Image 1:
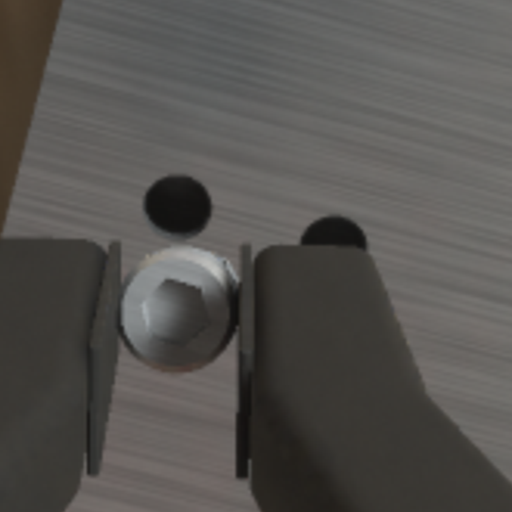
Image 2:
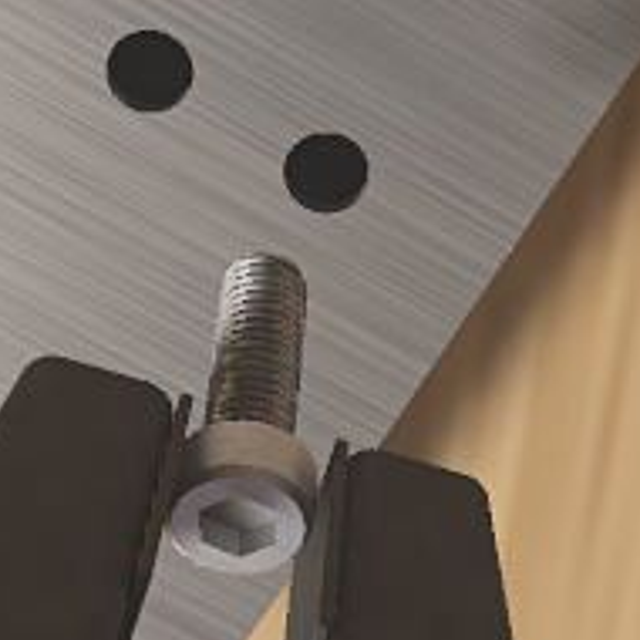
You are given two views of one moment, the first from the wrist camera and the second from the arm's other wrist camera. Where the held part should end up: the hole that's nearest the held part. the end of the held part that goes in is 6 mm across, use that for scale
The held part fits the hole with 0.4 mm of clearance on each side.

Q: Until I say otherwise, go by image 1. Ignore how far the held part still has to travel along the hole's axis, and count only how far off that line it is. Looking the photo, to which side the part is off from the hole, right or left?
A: Right
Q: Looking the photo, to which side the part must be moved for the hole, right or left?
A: Left
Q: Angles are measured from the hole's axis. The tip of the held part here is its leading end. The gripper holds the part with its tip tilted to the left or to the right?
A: The tip is tilted to the right.
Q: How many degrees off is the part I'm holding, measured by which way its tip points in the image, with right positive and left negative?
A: 5°
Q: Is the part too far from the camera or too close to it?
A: Too close to the camera, by 0.8 mm.
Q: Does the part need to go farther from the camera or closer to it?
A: Farther from the camera, by 0.8 mm.
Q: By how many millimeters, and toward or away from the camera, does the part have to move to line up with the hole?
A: 0.8 mm away from the camera.
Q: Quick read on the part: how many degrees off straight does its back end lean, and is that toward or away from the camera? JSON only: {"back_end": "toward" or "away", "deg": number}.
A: {"back_end": "toward", "deg": 15}
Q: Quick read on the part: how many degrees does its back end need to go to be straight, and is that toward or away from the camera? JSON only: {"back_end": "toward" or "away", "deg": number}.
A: {"back_end": "away", "deg": 15}
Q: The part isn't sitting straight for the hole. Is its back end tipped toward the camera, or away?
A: Toward
